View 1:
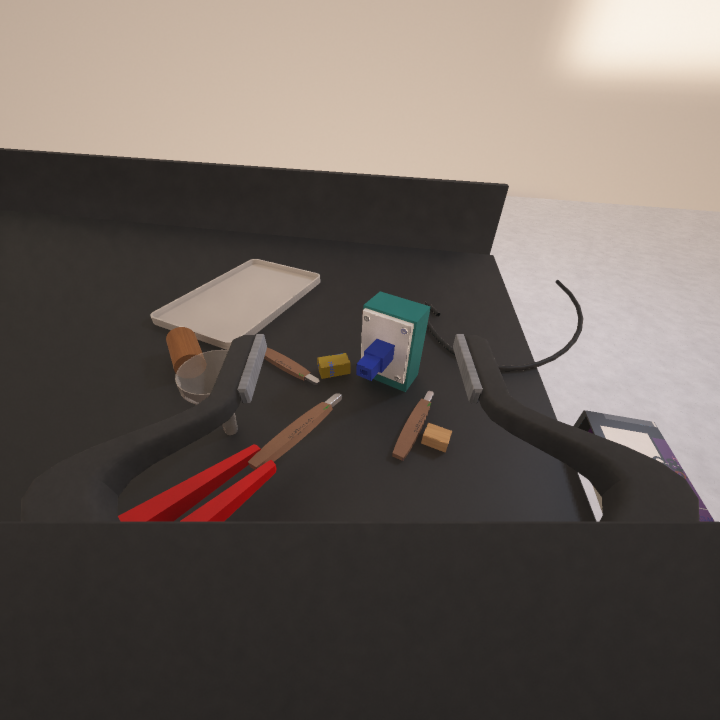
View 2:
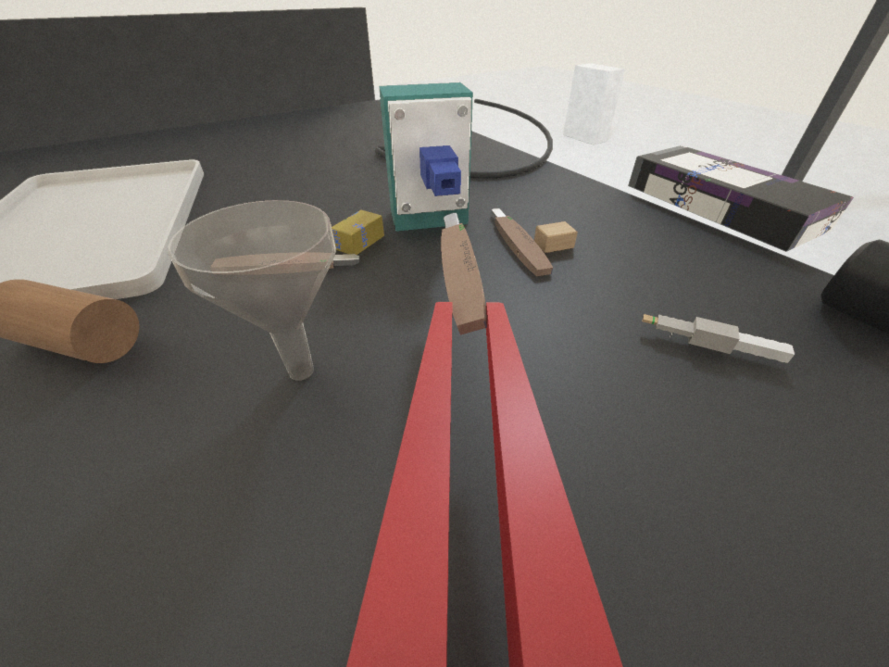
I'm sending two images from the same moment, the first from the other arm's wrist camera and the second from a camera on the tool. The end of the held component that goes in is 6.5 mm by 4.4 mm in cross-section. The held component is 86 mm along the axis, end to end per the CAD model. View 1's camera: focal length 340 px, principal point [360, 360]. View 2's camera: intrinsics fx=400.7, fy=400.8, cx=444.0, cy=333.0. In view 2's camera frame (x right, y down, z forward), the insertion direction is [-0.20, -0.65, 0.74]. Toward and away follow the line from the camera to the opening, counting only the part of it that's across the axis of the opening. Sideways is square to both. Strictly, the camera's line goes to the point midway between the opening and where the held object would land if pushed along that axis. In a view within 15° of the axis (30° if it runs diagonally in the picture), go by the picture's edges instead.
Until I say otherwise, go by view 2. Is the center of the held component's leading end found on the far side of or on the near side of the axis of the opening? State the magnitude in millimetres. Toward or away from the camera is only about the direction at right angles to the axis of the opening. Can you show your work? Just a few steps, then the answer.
View 2: tip at [450, 216], opening at [448, 184]
View 1: tip at [340, 395], opening at [363, 372]
Let g be the gap along the axis, d the offset away from view 2's camera, and s the offset to the right in view 2
s ≈ -6.4 mm
In view 2 it looks 13.7 mm out along the axis: 0.41 g + 0.91 d + 0.03 s = 13.7
In view 1 it looks 25.9 mm out along the axis: 0.74 g + 0.38 d - 0.55 s = 25.9
Solving: g = 29.1 mm, d = 2.1 mm
Answer: far side, 2.1 mm

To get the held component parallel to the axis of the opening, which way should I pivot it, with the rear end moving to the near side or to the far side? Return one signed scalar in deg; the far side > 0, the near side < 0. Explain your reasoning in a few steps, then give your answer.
Tip at [450, 216]
50 mm back along its center line: [461, 269]
If it were straight, that would be at [476, 269]
The difference has a component of 6.5 px to the near side
At about 2.01 px/mm, that's 6.5 / 2.01 = 3.2 mm
Its rear end leans asin(3.2 / 50) = 4° that way, so its tip points to the far side
Answer: 4

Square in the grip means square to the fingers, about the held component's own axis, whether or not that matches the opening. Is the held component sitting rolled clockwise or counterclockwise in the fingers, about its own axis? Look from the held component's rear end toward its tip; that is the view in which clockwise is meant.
counterclockwise

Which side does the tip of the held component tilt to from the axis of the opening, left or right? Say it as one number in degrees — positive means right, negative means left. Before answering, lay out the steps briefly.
Tip at [450, 216]
50 mm back along its center line: [461, 269]
If it were straight, that would be at [476, 269]
The difference has a component of 13.9 px left
At about 2.47 px/mm, that's 13.9 / 2.47 = 5.6 mm
Its rear end leans asin(5.6 / 50) = 6° that way, so its tip points right
Answer: 6

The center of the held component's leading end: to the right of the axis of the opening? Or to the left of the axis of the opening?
left

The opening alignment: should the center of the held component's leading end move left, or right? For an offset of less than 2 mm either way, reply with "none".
right

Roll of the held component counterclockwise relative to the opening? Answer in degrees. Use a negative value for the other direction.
17

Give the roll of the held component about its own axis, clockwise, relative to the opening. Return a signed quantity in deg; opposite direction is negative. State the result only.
-17
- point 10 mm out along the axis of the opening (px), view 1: [357, 379]
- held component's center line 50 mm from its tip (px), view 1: [294, 432]
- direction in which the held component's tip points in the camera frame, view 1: [0.61, -0.47, 0.63]
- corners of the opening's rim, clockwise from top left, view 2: [441, 180], [454, 179], [454, 188], [441, 189]
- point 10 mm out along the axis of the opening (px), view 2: [451, 191]
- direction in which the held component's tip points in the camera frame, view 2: [-0.07, -0.65, 0.75]
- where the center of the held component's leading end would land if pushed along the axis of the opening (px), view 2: [439, 193]
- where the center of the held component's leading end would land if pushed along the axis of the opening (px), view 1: [358, 374]

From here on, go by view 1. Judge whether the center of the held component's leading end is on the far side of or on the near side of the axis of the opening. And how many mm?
far side, 6.6 mm

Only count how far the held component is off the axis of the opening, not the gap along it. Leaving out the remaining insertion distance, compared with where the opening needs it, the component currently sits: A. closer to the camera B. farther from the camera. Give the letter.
B

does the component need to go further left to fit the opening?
no
